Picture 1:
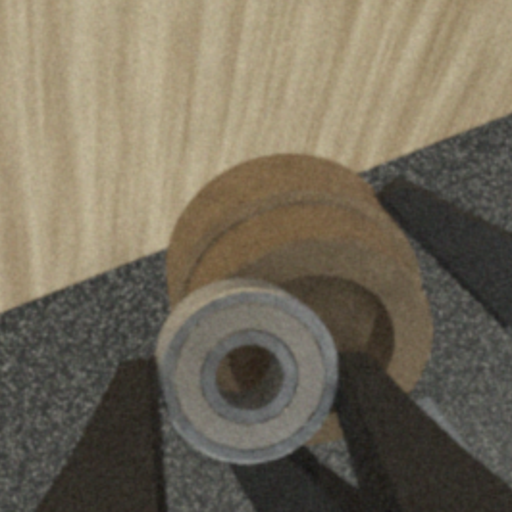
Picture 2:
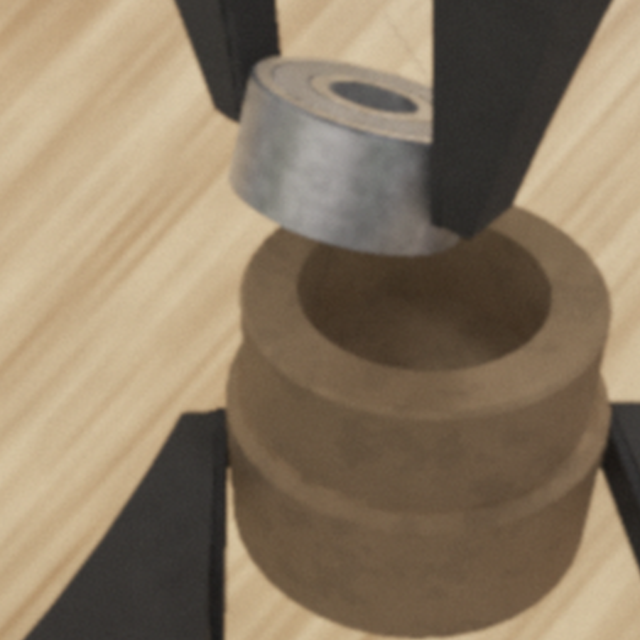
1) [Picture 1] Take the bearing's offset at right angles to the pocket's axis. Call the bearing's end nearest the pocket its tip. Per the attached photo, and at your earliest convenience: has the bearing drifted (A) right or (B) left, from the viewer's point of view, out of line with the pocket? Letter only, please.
B

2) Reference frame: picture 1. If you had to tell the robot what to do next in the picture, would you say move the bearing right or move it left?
I'd say move it right.

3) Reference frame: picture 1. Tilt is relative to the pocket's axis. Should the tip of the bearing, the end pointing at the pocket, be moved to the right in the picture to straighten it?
Yes

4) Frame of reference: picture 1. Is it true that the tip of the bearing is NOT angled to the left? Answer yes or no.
no

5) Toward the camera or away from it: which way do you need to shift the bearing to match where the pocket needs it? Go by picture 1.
Away

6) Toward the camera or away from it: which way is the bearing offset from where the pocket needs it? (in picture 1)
Toward

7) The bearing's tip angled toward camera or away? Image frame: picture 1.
away

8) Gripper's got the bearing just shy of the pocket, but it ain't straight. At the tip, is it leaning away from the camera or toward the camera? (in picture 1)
Away

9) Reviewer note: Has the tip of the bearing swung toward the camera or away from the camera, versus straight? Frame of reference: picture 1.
The tip has swung 18° away from the camera.
